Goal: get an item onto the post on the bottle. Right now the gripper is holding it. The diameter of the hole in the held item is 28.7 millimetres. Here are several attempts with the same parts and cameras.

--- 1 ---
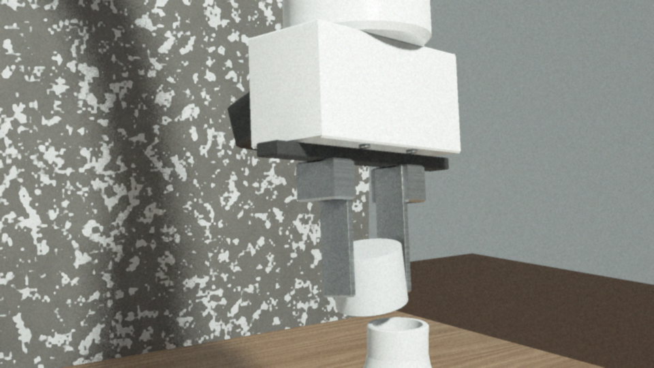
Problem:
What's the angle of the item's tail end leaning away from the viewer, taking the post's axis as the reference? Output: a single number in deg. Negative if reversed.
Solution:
-7.1
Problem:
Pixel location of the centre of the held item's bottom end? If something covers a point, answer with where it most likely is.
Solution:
(371, 303)
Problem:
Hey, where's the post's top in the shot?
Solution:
(397, 324)

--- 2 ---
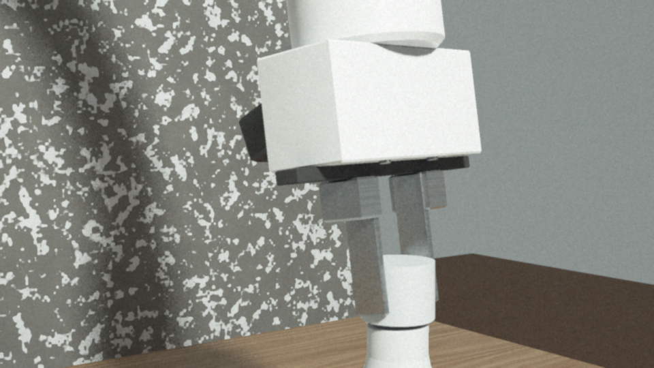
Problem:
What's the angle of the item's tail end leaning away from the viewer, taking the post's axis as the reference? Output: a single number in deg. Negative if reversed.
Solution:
0.0
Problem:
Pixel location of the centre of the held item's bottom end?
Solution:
(397, 318)
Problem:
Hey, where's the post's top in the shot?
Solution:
(397, 324)

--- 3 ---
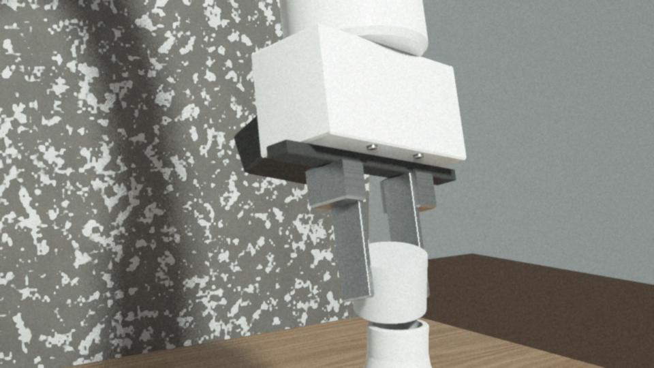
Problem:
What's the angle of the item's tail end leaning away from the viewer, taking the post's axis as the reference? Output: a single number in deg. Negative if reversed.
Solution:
-11.9
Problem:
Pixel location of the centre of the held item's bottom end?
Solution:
(389, 308)
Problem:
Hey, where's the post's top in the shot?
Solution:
(397, 324)

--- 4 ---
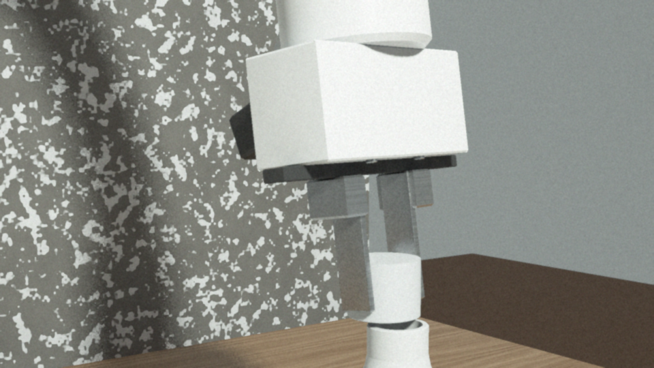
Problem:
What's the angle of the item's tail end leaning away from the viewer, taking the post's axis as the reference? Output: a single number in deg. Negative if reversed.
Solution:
0.0
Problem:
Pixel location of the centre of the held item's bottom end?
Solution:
(383, 314)
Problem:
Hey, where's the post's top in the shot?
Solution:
(397, 324)

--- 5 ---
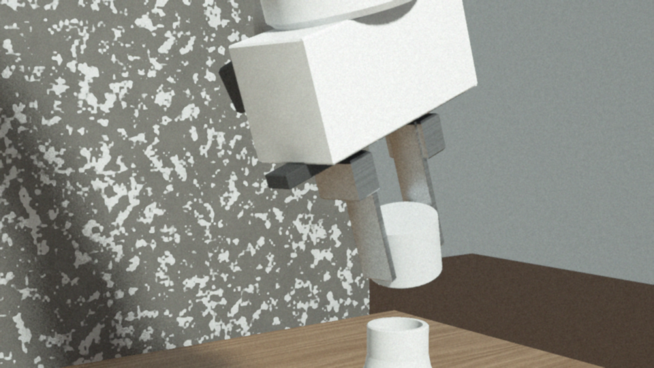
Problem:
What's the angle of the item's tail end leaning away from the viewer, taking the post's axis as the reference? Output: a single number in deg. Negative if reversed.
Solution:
-19.0
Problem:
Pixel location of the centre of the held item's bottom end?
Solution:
(405, 269)
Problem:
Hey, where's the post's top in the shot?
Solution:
(397, 324)

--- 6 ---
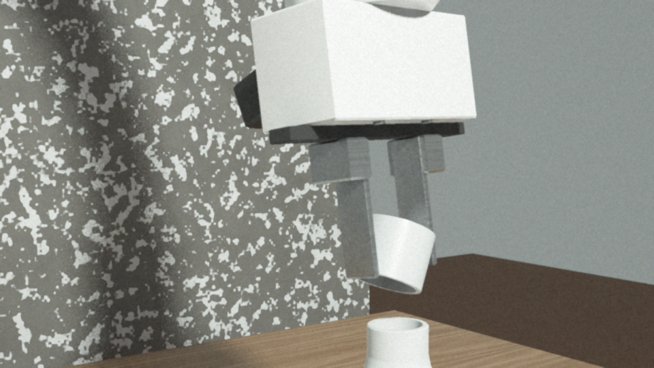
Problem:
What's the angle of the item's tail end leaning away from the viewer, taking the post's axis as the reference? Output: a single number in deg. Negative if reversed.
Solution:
21.2
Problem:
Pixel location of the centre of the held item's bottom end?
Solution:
(384, 282)
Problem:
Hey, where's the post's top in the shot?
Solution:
(397, 324)

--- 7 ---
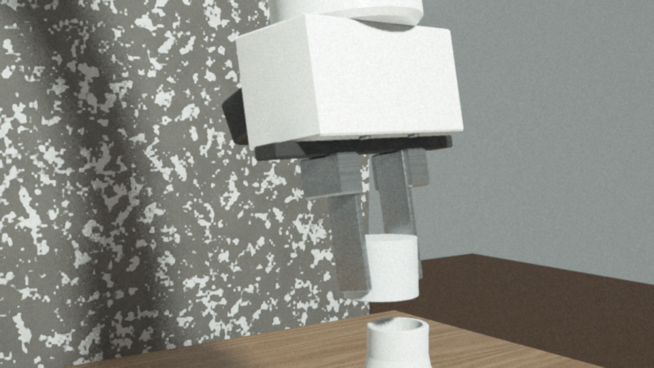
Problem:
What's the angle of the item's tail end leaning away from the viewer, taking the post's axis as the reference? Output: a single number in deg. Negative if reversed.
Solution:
2.4
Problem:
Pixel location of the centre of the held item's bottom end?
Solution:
(381, 295)
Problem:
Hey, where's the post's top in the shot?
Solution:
(397, 324)
